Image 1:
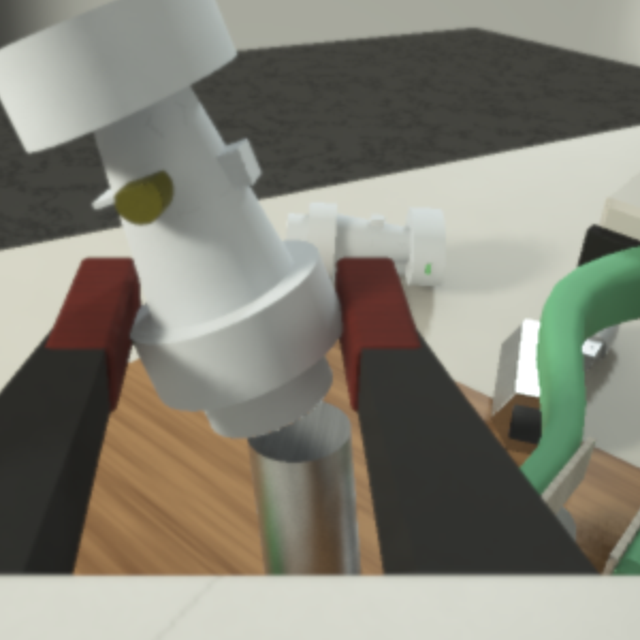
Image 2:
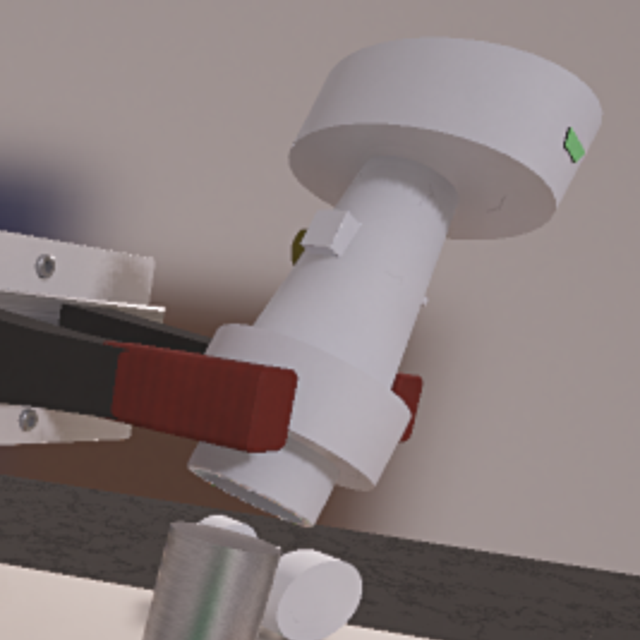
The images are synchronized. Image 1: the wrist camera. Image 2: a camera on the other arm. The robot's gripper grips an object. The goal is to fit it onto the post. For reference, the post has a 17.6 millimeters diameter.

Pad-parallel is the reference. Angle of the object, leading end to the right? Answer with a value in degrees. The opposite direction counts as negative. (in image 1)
22.2
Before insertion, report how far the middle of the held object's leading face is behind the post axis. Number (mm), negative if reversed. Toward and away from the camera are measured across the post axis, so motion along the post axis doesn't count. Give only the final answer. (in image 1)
0.0
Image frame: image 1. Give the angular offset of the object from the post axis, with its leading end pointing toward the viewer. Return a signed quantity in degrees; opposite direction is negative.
5.8
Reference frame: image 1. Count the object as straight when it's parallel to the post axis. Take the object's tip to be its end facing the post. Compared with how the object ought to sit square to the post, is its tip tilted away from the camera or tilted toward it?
Toward it
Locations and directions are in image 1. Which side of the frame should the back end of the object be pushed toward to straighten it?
Right
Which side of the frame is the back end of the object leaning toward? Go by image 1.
Left
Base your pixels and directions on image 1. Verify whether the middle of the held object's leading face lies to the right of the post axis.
No
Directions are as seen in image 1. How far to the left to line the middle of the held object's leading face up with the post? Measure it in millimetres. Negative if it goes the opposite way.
-3.9
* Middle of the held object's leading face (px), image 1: (271, 398)
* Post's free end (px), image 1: (298, 429)
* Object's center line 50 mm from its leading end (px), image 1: (146, 119)
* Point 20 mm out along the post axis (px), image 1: (287, 325)
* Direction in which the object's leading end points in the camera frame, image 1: [0.38, 0.88, 0.27]
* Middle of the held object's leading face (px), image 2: (248, 496)
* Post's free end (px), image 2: (225, 537)
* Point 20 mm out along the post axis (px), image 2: (259, 410)
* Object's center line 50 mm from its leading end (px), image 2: (399, 206)
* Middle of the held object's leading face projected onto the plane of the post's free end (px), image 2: (237, 537)
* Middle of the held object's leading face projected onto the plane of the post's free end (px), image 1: (275, 431)
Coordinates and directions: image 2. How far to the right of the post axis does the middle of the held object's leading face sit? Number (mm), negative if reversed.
1.8
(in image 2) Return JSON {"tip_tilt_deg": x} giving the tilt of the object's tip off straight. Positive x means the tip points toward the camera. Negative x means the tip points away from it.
{"tip_tilt_deg": 11.8}
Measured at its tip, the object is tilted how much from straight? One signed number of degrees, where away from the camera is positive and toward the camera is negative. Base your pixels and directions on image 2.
-11.8°
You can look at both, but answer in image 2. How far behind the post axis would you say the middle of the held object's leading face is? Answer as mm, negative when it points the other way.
3.4
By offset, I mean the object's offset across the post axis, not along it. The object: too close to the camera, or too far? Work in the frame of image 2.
Too far
